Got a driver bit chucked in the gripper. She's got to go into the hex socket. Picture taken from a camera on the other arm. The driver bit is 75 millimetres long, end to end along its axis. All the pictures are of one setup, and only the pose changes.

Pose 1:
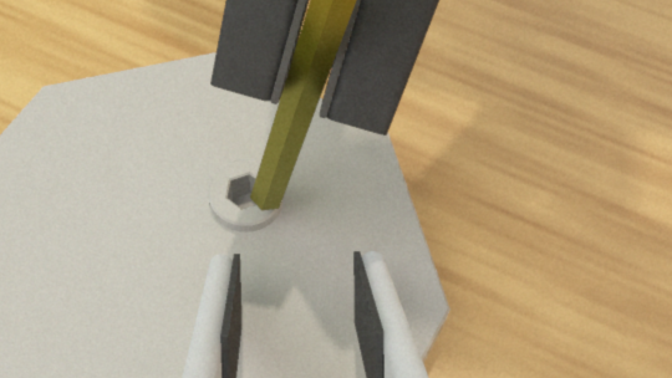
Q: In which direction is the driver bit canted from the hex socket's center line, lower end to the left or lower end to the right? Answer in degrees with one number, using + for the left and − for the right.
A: 9
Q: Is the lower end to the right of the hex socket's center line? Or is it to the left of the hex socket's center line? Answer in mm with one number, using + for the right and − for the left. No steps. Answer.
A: 3.7
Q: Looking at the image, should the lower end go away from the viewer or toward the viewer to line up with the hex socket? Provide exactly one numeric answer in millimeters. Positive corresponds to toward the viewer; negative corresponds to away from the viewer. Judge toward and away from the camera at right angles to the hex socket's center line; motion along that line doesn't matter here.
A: -1.7
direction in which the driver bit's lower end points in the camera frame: [-0.16, 0.50, 0.85]

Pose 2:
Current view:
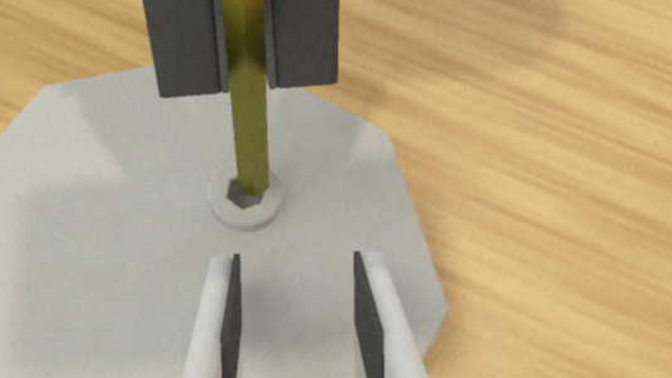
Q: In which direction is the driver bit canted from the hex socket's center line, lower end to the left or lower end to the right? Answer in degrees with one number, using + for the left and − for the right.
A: 0
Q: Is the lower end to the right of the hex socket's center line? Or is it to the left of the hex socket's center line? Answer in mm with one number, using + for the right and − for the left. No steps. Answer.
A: 1.4
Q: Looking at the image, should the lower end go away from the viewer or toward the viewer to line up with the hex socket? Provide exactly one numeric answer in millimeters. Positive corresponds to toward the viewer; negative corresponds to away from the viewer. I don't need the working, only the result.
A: 1.5
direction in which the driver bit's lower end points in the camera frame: [0.00, 0.52, 0.86]

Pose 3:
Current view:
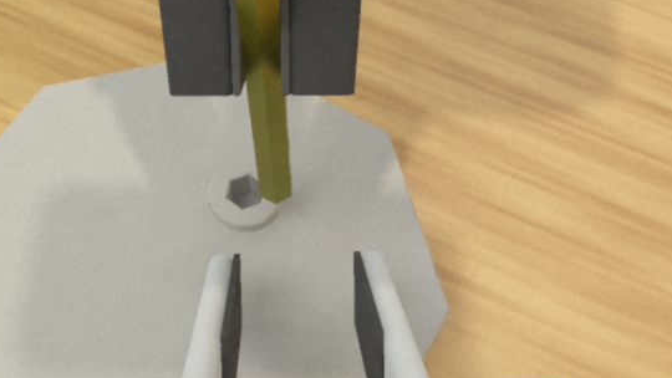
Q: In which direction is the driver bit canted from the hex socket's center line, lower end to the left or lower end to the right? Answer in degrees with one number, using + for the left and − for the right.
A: -2
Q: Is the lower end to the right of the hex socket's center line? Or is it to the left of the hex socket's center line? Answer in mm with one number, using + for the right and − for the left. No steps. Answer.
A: 5.4
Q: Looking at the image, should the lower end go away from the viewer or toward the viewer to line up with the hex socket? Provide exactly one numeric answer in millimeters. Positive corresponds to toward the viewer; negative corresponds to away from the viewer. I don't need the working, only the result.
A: -1.8
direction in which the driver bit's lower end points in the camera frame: [0.04, 0.52, 0.85]

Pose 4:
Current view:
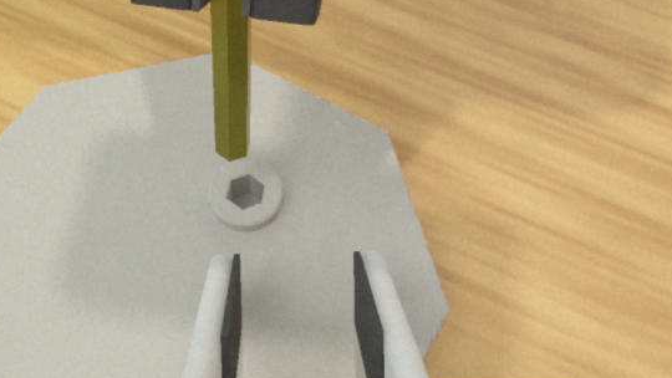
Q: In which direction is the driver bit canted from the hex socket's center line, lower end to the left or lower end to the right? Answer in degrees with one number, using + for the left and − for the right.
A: 3
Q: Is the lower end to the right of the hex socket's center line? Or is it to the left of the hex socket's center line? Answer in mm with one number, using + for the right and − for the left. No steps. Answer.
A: -1.7
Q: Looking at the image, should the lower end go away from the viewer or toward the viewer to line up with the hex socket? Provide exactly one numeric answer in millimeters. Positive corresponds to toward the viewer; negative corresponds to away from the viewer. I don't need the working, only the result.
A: 3.5
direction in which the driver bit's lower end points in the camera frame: [-0.03, 0.61, 0.79]

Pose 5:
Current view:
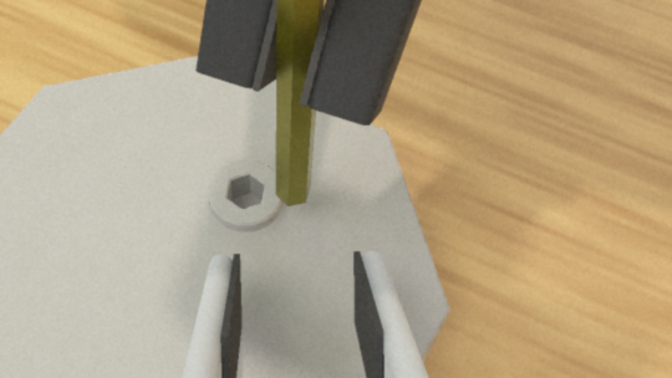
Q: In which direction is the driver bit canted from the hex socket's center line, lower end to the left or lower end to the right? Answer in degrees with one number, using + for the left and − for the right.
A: 1
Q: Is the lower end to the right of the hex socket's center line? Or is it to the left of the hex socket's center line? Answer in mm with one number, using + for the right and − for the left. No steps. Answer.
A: 8.3
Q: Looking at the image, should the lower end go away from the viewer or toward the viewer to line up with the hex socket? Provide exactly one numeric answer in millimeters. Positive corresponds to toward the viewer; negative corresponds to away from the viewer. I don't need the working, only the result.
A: -2.2
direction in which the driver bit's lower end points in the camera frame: [-0.01, 0.52, 0.86]

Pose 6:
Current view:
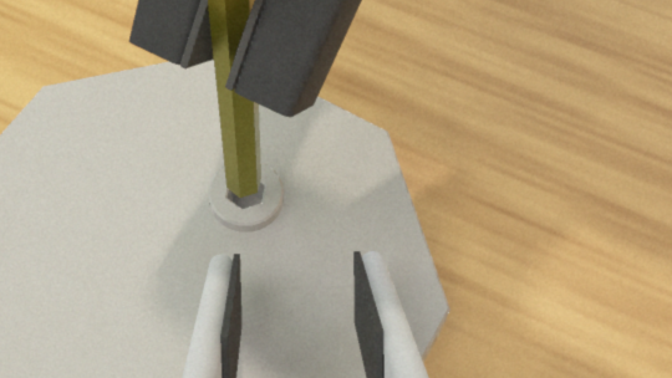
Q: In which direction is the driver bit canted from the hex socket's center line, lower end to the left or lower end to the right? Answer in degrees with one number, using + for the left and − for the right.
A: 0
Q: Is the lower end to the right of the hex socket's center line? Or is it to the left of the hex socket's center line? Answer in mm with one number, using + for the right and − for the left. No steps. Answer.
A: -0.2
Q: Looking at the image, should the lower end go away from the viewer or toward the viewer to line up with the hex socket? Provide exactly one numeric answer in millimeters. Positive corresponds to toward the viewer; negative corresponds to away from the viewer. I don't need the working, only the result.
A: -1.6
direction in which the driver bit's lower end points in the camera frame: [0.00, 0.53, 0.85]

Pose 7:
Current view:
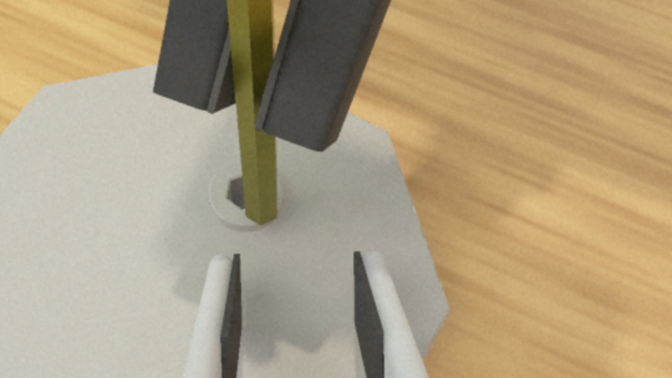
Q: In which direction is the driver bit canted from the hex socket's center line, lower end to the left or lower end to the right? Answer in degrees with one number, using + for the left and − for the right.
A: 0
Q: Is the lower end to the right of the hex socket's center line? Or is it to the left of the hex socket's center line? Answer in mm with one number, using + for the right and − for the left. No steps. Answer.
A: 2.6
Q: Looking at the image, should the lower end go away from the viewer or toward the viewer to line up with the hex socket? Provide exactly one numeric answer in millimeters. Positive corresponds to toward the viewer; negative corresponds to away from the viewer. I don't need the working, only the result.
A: -4.2
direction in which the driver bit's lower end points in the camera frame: [0.01, 0.51, 0.86]

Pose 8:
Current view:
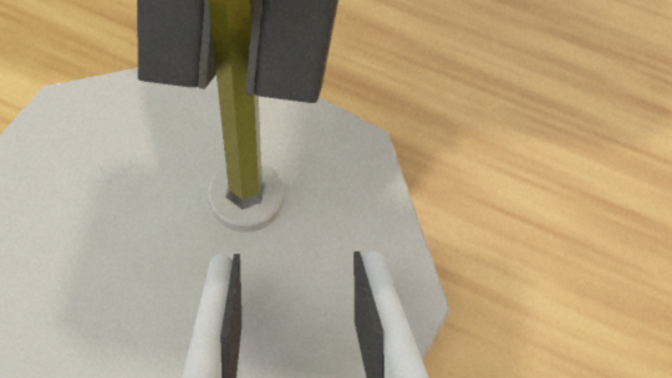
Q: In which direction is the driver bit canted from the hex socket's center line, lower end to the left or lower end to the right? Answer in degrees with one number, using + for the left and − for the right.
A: 0
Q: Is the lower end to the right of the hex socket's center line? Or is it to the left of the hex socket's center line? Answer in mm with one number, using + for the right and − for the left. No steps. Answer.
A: 0.0
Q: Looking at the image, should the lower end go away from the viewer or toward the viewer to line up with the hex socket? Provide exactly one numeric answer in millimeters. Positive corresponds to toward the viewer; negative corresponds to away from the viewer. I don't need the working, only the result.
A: 0.0
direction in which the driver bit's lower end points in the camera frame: [0.00, 0.52, 0.86]
